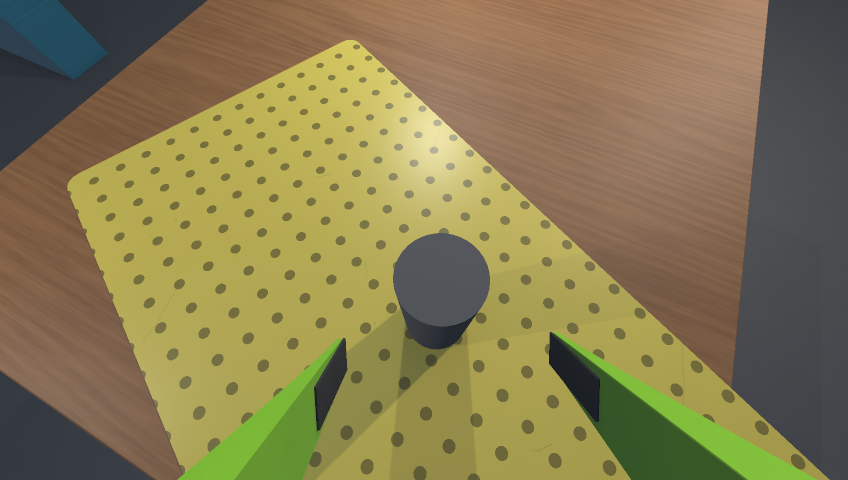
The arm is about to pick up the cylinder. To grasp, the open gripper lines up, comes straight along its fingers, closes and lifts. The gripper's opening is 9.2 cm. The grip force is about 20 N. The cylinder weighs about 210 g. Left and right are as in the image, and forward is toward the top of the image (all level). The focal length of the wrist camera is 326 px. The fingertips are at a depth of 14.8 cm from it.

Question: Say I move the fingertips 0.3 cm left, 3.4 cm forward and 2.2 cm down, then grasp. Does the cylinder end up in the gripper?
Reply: Yes.
